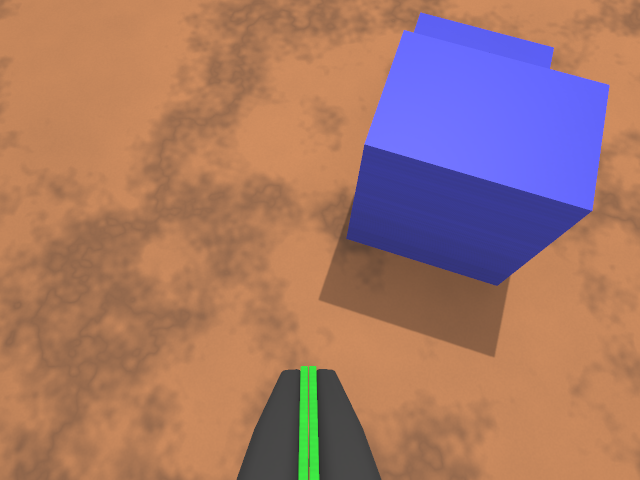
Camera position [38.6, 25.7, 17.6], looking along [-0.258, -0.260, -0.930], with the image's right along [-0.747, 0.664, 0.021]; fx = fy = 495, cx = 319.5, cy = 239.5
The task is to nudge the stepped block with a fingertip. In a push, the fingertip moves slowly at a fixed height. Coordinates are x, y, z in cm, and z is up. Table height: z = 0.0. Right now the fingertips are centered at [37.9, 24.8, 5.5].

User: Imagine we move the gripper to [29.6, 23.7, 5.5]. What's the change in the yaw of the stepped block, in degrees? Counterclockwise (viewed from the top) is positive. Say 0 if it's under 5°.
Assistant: 12
